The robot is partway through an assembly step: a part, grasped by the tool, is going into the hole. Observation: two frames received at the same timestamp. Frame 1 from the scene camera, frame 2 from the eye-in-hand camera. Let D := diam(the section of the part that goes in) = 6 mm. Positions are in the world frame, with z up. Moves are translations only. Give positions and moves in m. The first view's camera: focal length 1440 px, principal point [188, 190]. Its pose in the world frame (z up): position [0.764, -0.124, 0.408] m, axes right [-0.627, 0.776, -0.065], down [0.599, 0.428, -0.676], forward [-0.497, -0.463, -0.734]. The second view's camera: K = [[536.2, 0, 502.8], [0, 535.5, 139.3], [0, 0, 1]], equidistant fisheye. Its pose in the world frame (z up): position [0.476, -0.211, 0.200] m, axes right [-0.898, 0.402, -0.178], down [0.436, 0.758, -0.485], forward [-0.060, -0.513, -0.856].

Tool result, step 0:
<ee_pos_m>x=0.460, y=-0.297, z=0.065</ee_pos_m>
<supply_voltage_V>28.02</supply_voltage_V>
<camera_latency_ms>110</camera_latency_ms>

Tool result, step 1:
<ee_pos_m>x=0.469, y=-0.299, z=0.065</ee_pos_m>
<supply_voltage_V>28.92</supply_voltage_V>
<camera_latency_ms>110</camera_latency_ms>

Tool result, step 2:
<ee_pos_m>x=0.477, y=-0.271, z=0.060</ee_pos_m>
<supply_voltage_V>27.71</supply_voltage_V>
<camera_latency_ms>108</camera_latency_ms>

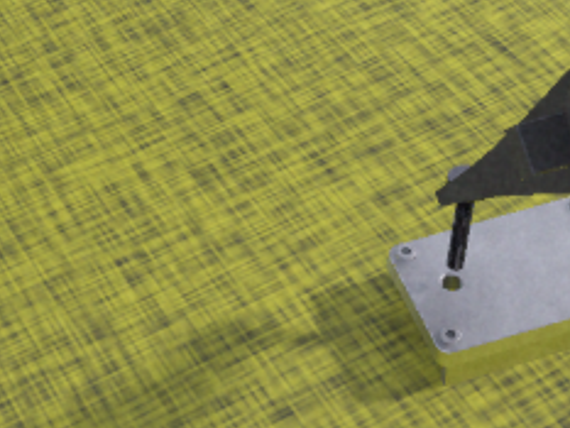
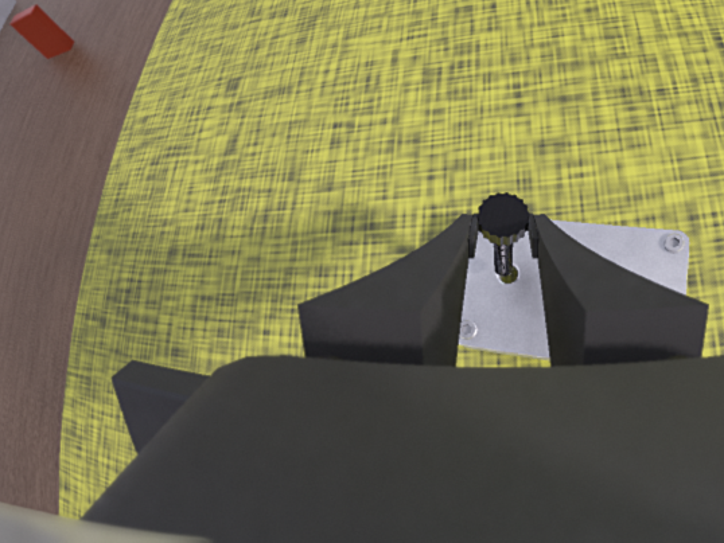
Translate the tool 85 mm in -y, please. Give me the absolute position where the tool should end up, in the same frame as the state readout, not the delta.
x=0.477, y=-0.356, z=0.060

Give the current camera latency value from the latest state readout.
108 ms

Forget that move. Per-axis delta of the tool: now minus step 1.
x=0.008, y=0.028, z=-0.005

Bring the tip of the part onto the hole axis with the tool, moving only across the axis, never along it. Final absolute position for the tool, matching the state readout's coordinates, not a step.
x=0.477, y=-0.272, z=0.060
